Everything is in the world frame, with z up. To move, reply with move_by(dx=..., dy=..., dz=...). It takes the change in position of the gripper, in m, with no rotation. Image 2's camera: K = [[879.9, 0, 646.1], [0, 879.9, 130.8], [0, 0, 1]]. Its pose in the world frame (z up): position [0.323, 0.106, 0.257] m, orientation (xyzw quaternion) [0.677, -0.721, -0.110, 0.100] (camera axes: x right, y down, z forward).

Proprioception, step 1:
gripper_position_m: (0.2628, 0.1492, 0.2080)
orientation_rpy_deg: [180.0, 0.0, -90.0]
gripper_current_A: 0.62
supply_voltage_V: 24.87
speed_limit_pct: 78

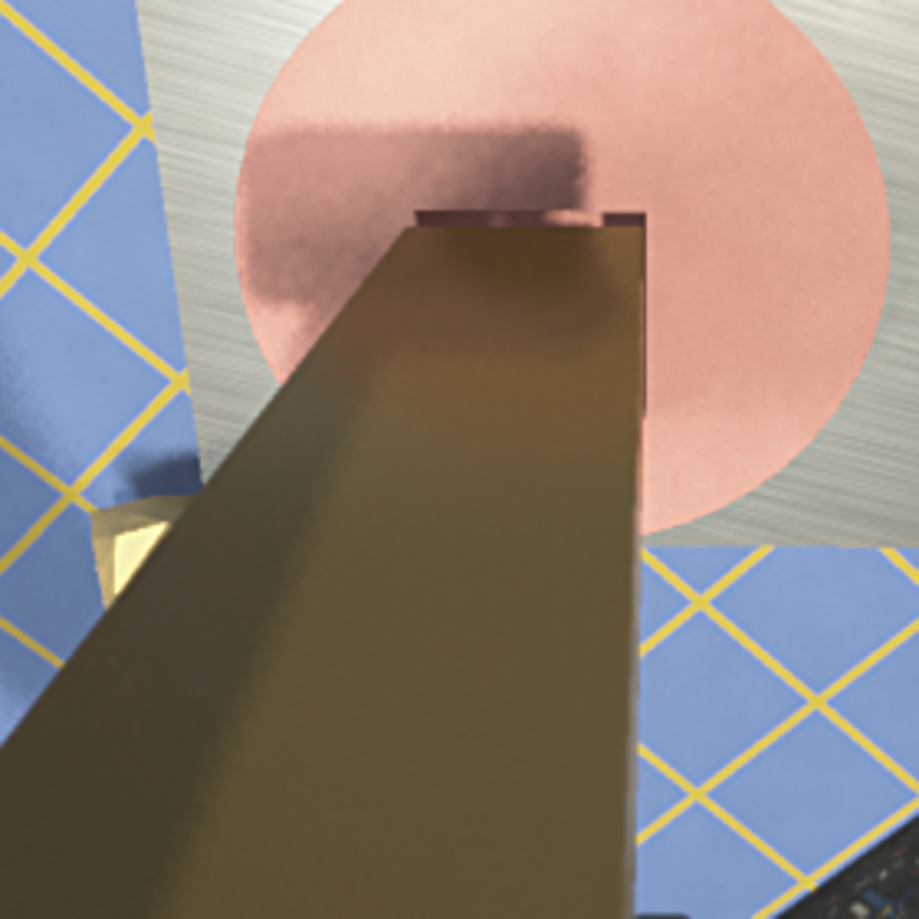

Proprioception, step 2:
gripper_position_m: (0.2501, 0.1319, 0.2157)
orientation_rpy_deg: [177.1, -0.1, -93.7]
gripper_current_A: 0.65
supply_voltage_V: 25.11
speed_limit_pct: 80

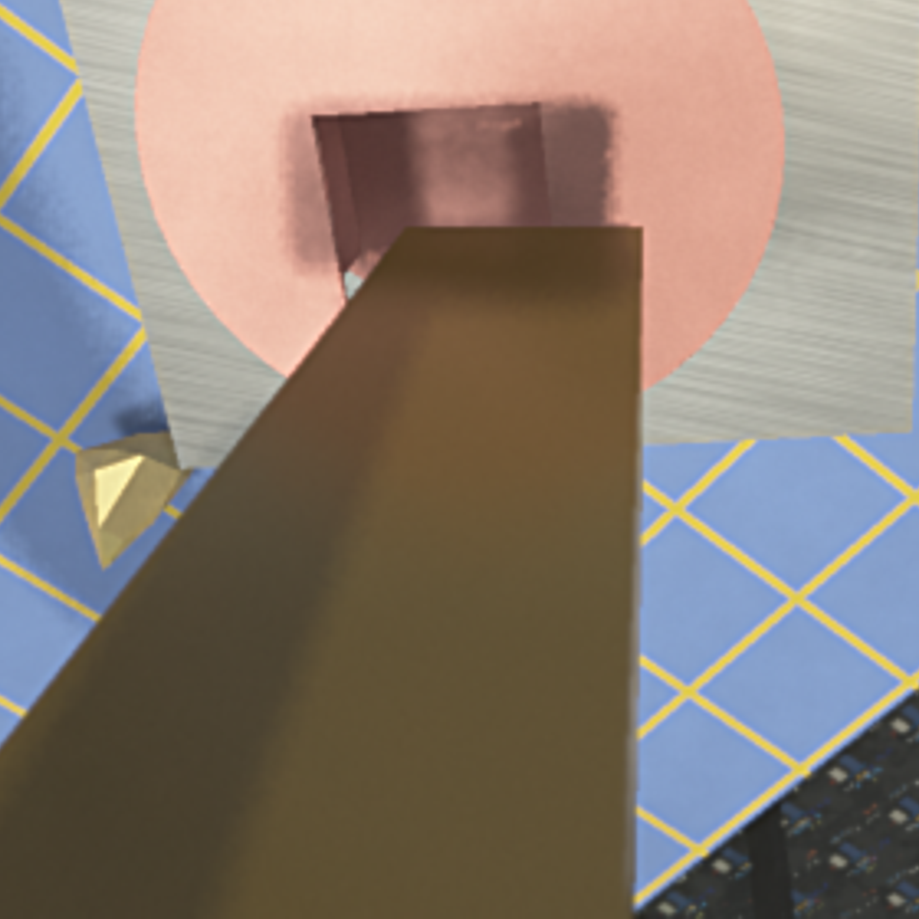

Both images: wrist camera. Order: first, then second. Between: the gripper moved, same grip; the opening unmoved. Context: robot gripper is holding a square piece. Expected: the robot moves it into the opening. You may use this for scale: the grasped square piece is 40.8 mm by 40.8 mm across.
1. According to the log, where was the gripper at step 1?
(0.2628, 0.1492, 0.2080)
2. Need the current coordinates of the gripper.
(0.2501, 0.1319, 0.2157)
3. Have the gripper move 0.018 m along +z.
move_by(dx=0.0000, dy=0.0000, dz=0.0180)
